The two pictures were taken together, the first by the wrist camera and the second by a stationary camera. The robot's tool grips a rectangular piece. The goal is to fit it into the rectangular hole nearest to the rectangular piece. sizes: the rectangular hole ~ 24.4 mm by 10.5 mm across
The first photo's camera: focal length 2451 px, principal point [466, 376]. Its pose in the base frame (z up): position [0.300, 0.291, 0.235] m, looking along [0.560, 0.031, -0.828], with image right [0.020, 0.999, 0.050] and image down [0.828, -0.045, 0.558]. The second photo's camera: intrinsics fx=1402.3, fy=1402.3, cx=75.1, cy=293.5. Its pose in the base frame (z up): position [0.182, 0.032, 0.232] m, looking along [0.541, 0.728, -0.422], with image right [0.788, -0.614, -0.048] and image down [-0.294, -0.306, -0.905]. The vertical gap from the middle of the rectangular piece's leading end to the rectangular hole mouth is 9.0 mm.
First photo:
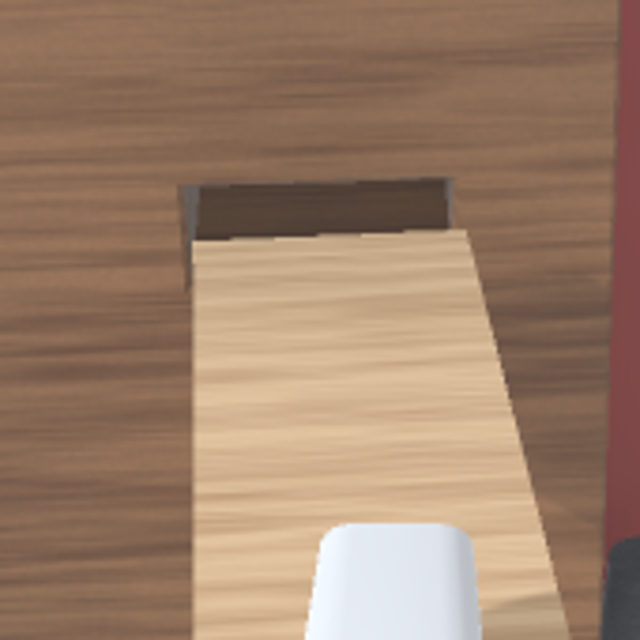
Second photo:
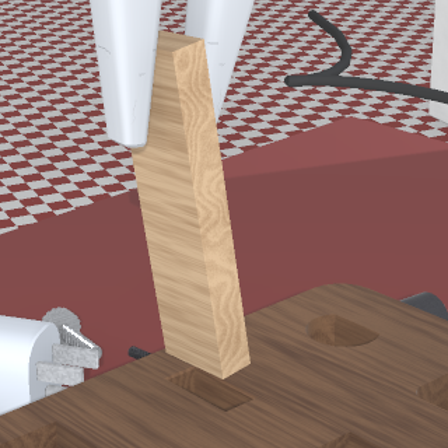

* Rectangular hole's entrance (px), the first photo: [321, 235]
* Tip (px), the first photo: [331, 288]
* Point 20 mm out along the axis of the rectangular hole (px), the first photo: [321, 356]
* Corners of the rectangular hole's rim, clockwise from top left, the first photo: [183, 190], [453, 182], [454, 280], [191, 288]
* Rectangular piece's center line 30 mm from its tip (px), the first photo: [351, 448]
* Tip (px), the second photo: [207, 357]
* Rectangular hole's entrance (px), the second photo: [210, 387]
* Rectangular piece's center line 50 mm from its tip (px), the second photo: [181, 193]
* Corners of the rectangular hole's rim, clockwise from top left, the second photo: [167, 378], [195, 366], [254, 397], [225, 410]
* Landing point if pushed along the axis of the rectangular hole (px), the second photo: [207, 386]
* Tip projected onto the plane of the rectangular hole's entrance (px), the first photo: [331, 236]
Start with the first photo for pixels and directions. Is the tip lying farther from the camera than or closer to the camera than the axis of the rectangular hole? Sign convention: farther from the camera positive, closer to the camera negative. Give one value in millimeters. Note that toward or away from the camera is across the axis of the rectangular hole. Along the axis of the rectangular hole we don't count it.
0.0
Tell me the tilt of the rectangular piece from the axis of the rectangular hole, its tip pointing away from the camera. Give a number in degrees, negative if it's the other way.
7.2
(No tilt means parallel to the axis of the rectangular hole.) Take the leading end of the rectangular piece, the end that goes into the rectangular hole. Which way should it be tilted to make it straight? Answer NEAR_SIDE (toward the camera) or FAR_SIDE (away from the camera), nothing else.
NEAR_SIDE
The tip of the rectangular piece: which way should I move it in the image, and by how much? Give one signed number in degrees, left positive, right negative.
-2.7°
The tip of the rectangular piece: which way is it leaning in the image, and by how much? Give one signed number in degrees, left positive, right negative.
2.7°
